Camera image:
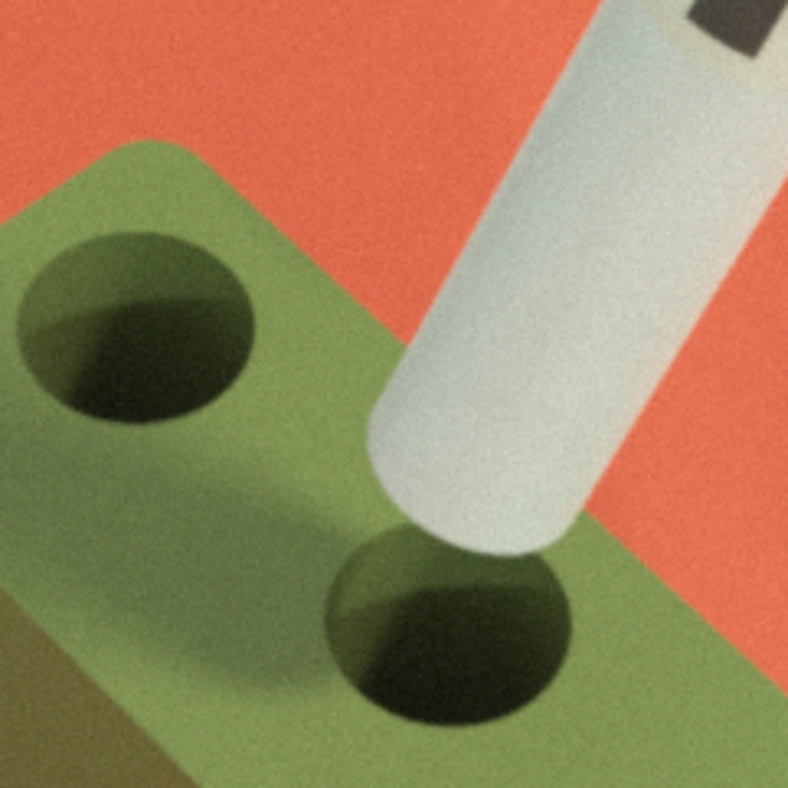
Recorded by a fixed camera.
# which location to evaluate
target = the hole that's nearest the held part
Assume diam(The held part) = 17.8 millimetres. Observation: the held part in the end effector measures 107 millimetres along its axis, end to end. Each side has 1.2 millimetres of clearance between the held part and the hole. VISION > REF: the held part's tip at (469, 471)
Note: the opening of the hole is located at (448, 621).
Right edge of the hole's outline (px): (571, 633)
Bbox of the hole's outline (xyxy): [324, 518, 571, 727]
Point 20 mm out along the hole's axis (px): (460, 483)
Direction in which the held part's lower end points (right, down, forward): [-0.36, 0.63, 0.69]
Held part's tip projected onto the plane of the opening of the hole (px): (455, 620)
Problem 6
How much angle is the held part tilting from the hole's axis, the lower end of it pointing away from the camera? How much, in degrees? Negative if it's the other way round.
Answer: -8.6
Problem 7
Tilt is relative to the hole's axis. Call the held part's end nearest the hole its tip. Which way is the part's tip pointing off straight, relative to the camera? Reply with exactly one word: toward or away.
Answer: toward
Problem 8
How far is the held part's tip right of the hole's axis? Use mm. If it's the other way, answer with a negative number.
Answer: 0.6
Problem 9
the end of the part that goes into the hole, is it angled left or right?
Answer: left
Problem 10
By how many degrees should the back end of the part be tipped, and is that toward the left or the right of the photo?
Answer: 17.8°, toward the left.
